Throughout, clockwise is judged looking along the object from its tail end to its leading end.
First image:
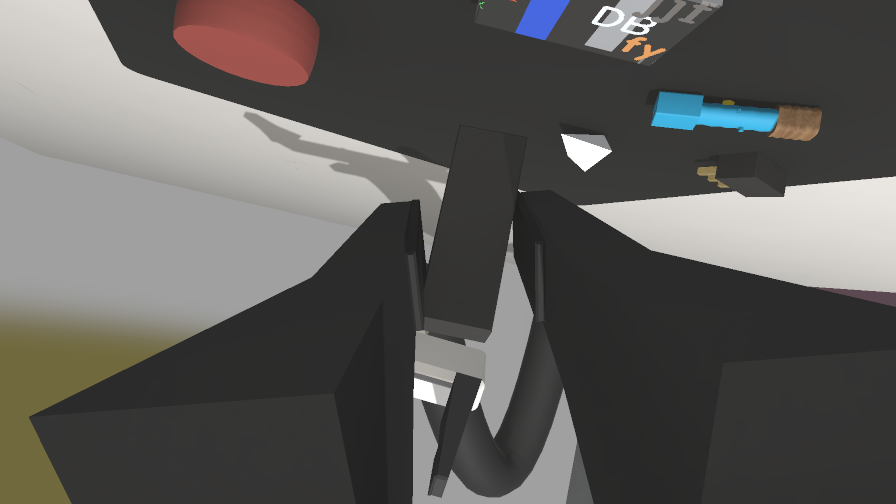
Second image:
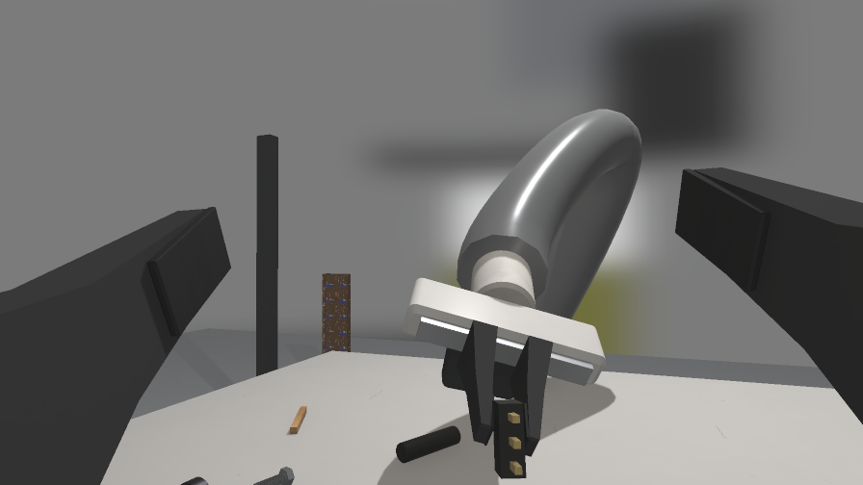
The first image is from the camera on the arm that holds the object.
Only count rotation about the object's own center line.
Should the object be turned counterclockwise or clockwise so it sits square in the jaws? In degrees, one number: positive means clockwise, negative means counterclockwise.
-16

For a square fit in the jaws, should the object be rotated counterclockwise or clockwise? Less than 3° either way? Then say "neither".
counterclockwise
